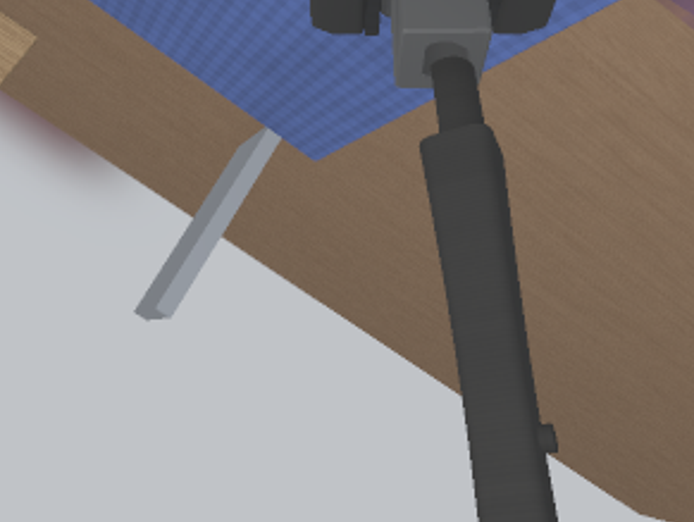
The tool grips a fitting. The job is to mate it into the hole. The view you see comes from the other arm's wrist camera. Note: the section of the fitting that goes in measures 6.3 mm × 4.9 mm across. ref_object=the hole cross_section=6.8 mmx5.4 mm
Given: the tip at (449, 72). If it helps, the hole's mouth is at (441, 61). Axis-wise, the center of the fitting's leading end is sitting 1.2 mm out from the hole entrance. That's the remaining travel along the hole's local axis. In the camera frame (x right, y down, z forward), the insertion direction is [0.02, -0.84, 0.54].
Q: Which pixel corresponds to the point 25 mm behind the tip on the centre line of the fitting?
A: (476, 245)
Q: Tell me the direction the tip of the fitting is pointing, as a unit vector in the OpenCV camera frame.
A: [-0.01, -0.83, 0.56]
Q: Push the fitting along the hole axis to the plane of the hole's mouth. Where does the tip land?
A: (448, 65)
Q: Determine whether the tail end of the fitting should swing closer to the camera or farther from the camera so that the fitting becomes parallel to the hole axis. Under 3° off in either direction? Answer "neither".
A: neither
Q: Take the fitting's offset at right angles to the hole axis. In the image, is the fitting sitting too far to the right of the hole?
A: Yes
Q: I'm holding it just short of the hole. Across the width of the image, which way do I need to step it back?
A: To the left.
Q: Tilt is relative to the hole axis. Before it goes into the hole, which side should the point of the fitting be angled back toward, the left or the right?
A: It should be angled back toward the right.
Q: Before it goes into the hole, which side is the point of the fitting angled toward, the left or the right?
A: It's angled toward the left.
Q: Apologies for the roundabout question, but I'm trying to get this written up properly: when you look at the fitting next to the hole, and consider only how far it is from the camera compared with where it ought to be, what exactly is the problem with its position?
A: It's too far from the camera
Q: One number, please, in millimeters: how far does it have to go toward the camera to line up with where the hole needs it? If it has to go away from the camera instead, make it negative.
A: +0.9 mm
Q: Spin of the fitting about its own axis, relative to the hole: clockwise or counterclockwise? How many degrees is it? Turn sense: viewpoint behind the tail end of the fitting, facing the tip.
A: 23° counterclockwise
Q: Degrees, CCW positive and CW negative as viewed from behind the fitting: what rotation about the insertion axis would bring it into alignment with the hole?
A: -23°
